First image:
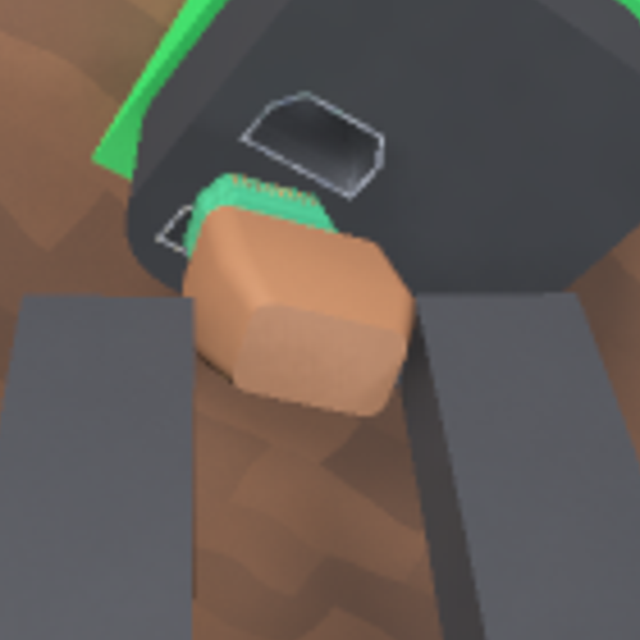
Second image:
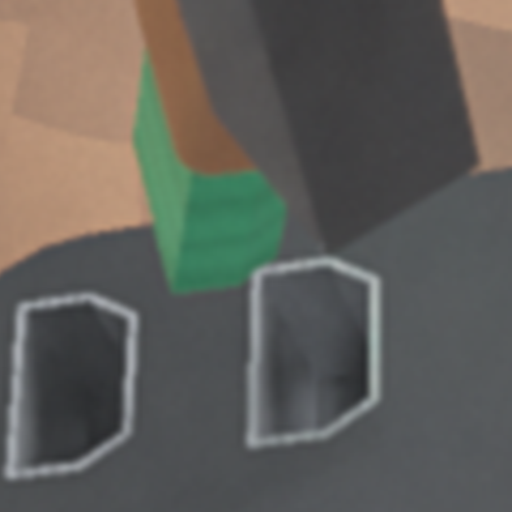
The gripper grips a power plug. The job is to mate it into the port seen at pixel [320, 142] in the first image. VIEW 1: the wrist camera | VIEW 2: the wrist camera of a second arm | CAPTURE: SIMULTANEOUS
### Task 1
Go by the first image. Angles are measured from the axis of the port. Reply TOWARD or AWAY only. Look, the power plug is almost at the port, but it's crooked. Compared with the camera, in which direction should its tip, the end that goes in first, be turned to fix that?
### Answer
TOWARD
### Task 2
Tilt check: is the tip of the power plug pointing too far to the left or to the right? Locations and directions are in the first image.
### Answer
left
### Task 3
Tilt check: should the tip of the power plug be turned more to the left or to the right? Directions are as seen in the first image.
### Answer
right
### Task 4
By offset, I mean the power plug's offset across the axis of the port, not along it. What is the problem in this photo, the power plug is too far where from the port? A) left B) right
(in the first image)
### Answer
A
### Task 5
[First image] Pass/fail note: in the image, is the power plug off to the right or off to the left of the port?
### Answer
Off to the left
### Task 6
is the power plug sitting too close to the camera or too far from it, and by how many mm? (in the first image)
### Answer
too far from the camera, 1 mm
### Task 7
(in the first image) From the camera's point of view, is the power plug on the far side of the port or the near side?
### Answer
The far side
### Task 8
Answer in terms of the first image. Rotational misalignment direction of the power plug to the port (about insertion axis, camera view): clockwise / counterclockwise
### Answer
counterclockwise
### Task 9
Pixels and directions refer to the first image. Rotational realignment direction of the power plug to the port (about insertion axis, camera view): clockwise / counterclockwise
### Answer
clockwise
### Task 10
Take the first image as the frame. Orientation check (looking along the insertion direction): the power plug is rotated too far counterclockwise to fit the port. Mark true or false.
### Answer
True
